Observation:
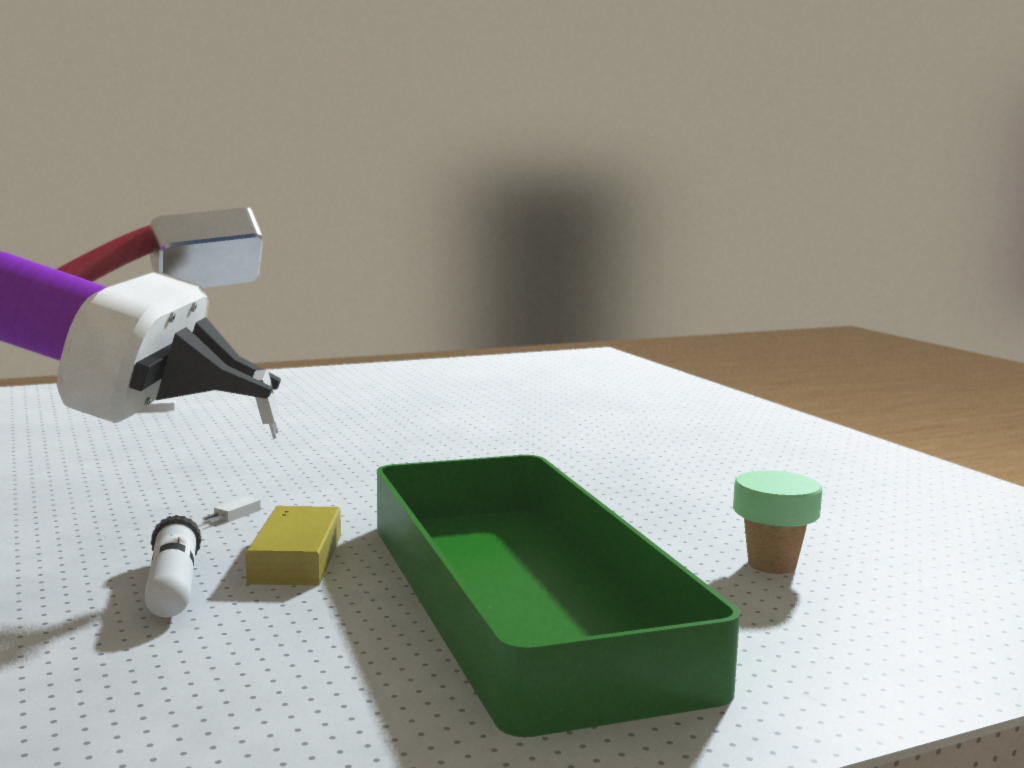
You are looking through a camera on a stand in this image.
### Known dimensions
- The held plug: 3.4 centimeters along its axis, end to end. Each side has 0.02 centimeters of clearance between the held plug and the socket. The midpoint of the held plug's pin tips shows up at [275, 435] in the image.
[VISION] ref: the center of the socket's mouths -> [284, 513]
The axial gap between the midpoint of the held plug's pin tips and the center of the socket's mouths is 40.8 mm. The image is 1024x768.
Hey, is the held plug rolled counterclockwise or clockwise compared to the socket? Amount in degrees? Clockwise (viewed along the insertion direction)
Can't tell exactly from this view: probably between 29.0 degrees clockwise and 6.0 degrees counterclockwise. I'd look again from closer, or from another side.
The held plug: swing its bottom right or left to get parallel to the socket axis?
Left
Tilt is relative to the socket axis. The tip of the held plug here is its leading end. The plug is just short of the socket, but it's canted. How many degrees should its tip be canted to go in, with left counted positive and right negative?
+11.8°
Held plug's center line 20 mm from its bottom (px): [266, 400]
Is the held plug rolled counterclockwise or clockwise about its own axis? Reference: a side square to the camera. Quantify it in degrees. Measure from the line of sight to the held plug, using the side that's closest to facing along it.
Hard to tell from this view: somewhere between 23.0 degrees clockwise and 11.0 degrees counterclockwise. I'd look again from closer, or from another side.
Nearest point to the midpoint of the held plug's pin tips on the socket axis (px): [282, 435]
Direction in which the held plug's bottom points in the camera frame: [0.13, 0.87, 0.48]
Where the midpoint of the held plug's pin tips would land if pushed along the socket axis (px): [277, 513]
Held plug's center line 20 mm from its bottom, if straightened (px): [274, 396]
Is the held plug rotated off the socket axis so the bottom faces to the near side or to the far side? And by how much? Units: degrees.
14.6 degrees to the far side
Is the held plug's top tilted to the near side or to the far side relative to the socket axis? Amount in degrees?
14.6 degrees to the near side
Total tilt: 18.7 degrees
